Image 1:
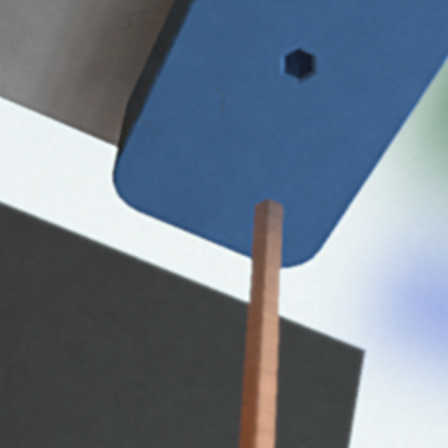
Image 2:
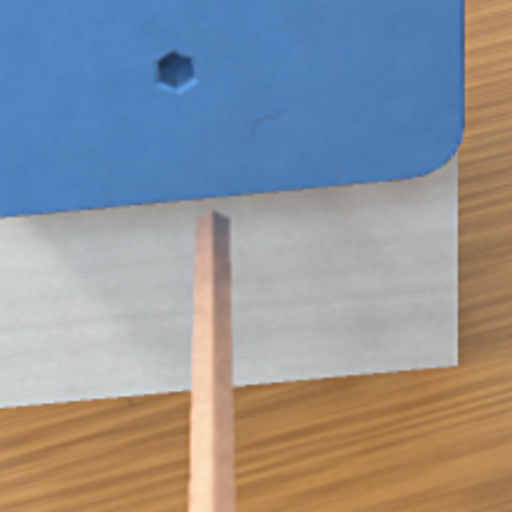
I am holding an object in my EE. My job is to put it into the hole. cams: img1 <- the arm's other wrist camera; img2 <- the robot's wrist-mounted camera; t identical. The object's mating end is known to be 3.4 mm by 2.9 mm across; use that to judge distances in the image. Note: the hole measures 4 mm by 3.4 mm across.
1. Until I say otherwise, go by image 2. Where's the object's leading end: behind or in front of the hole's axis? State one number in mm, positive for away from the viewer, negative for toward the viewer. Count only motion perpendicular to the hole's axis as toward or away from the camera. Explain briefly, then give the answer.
Image 2: tip at (212, 226), hole at (175, 72)
Image 1: tip at (268, 211), hole at (298, 65)
Let g be the gap along the axis, d the offset away from image 2's camera, and s the offset to the right in image 2
s ≈ 2.5 mm
In image 2 it looks 12.8 mm out along the axis: 0.45 g + 0.89 d - 0.02 s = 12.8
In image 1 it looks 14.5 mm out along the axis: 0.49 g - 0.39 d + 0.77 s = 14.5
Solving: g = 26.5 mm, d = 1.0 mm
Answer: 1.0
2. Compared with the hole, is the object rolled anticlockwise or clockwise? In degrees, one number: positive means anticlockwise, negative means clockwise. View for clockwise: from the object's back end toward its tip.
-5
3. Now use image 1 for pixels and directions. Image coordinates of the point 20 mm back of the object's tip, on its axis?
(262, 330)
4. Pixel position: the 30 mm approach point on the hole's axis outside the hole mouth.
(288, 219)
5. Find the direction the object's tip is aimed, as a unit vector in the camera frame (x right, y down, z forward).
[0.09, -0.74, 0.67]
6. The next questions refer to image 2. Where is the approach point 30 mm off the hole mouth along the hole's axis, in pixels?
(182, 239)
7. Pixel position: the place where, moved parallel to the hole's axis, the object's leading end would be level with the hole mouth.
(202, 81)
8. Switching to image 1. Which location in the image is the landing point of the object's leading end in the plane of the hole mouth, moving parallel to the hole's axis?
(279, 78)
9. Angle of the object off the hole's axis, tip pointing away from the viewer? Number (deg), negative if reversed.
2
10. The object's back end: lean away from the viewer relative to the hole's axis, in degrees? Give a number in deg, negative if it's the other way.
-2
